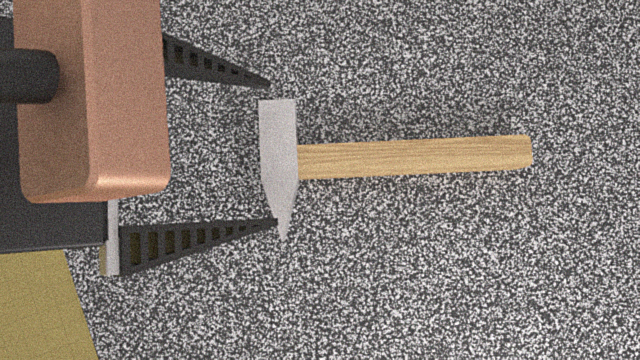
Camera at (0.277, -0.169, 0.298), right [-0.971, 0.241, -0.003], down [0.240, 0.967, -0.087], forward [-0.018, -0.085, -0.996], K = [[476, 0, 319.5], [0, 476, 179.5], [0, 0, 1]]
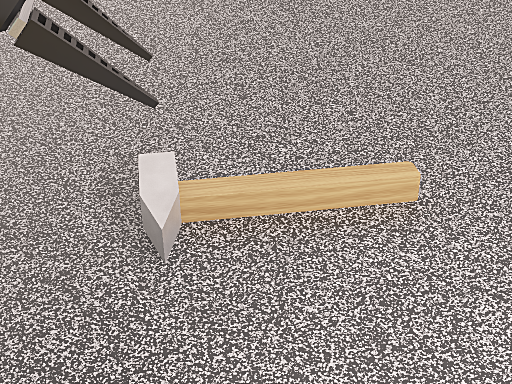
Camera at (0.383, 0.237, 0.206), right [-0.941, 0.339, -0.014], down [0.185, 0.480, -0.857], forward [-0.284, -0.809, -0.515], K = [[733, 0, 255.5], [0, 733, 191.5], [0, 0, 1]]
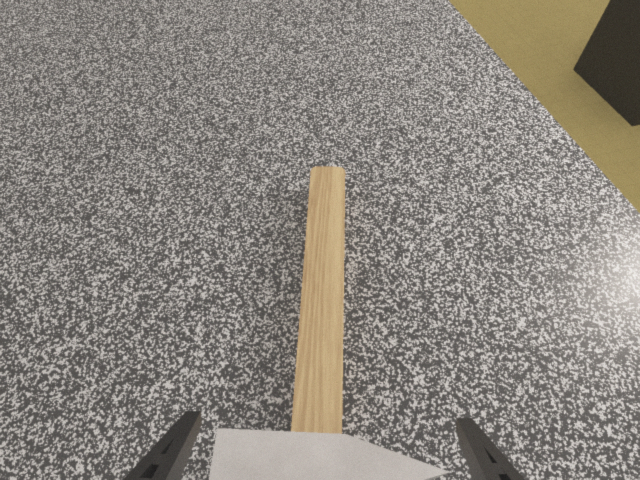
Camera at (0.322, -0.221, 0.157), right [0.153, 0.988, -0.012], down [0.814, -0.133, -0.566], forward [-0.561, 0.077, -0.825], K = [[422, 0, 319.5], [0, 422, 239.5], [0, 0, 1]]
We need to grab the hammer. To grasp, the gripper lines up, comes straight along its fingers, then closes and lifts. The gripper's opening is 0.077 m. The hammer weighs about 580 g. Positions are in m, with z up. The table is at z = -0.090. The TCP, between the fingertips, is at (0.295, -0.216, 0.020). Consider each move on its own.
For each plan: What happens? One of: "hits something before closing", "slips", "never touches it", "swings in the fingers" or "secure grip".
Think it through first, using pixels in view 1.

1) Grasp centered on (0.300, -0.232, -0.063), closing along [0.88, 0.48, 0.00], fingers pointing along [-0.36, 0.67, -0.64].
Open fingertips: (234, 183) and (309, 115)
Their height above the table: 0.027 m
Way in: clear.
The fingers overlap it by 0.004 m from their tips.
They meet a corner or a slope.
That's too steep for friction to hold.
Answer: slips

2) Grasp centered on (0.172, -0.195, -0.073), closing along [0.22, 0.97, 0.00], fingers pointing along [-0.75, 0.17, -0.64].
Open fingertips: (441, 109) and (445, 206)
Their height above the table: 0.017 m
Way in: clear.
The fingers overlap it by 0.009 m from their tips.
Width at the pads: 0.024 m
Once gripped, the pads press on it head-on.
Weight: about 580 g
Center of mass: (293, 158)
That's more twist than the pads can resist.
Answer: swings in the fingers
